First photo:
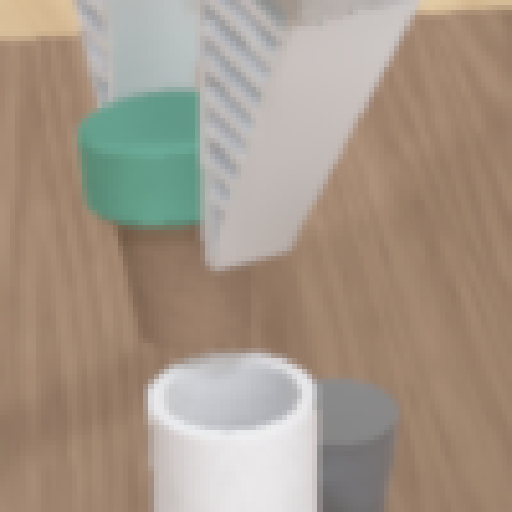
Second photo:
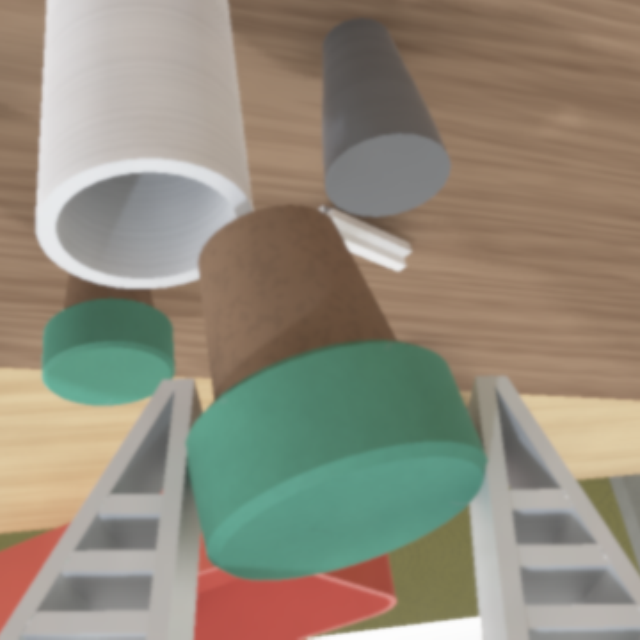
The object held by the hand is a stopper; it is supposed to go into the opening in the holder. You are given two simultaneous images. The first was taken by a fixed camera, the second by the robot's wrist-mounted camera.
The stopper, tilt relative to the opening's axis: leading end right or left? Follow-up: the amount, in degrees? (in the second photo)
left, 8 degrees
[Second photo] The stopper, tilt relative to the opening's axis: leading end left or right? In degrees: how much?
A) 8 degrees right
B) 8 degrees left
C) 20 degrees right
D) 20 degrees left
B
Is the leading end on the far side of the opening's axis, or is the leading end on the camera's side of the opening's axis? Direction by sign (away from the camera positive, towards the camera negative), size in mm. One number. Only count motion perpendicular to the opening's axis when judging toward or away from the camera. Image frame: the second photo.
0.3
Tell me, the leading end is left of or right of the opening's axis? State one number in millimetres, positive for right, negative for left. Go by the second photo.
14.0
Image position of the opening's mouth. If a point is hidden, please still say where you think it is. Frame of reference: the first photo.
(231, 394)
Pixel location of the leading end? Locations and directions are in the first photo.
(195, 327)
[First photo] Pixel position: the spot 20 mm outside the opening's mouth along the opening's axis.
(227, 278)
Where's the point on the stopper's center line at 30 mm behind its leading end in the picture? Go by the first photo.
(174, 142)
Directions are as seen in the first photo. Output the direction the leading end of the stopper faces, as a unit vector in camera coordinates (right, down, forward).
[0.09, 0.89, 0.44]
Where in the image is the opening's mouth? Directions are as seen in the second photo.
(147, 229)
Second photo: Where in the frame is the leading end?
(269, 251)
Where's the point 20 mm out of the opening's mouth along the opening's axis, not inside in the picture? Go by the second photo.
(153, 378)
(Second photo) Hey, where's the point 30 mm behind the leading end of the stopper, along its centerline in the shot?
(342, 486)
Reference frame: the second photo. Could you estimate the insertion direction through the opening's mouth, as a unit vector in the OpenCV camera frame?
[-0.15, -0.79, 0.59]
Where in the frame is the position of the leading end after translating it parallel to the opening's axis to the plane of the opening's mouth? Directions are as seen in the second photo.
(265, 221)
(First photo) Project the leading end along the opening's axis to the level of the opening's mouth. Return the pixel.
(197, 353)
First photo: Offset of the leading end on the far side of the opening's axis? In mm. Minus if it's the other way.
13.1
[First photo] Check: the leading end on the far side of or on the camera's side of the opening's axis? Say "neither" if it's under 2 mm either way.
far side
